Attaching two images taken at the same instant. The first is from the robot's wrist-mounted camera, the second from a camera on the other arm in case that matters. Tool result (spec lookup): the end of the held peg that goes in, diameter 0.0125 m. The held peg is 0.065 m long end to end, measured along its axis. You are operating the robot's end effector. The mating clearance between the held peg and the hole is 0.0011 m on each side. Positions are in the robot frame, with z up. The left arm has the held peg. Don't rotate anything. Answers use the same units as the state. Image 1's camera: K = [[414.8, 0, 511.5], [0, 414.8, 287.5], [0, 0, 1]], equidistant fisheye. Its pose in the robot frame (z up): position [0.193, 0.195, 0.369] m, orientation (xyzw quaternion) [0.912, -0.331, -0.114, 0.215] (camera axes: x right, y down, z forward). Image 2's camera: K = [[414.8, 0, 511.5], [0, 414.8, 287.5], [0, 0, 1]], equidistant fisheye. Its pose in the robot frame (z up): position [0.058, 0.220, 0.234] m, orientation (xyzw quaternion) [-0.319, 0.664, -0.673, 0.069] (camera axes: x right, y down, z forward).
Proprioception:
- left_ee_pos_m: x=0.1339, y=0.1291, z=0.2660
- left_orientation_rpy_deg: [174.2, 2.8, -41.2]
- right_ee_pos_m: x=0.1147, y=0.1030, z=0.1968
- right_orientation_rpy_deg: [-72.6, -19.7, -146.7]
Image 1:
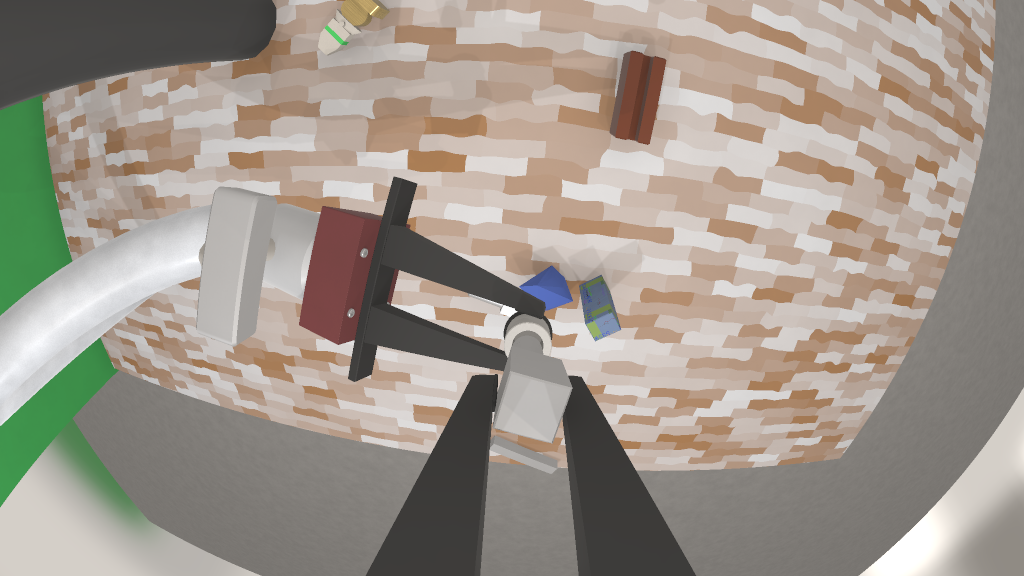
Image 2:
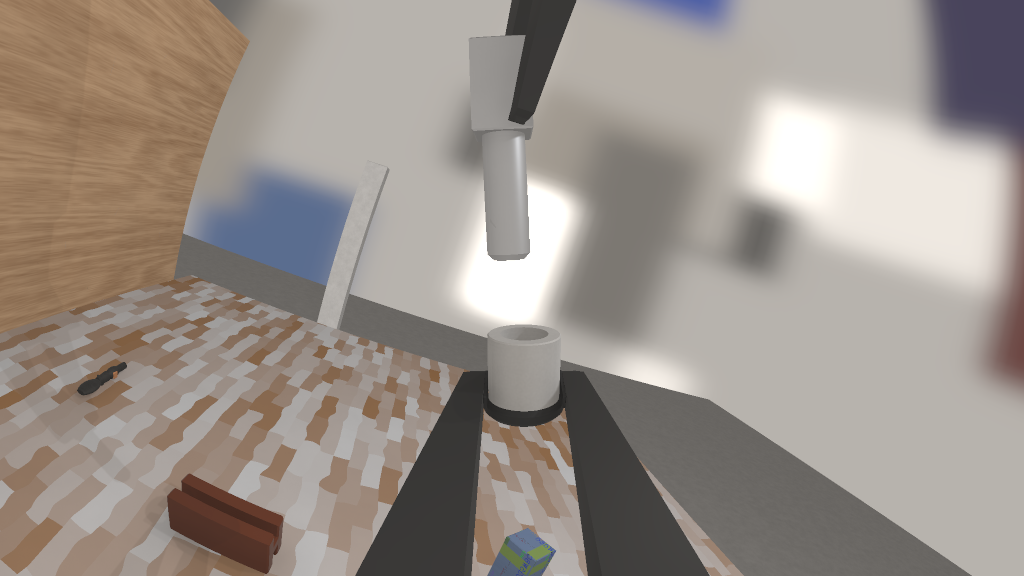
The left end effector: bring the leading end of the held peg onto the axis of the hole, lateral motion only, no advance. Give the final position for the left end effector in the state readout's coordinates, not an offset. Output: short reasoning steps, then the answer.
Now at x=0.1339, y=0.1291, z=0.2660
Move by x=-0.0026, y=-0.0038, z=0.0017
x: 0.1339 - 0.0026 = 0.1313
y: 0.1291 - 0.0038 = 0.1253
z: 0.2660 + 0.0017 = 0.2677
Answer: x=0.1313, y=0.1253, z=0.2677
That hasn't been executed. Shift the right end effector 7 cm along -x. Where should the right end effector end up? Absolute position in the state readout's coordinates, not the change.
x=0.0447, y=0.1030, z=0.1968
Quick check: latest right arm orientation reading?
[-72.6, -19.7, -146.7]
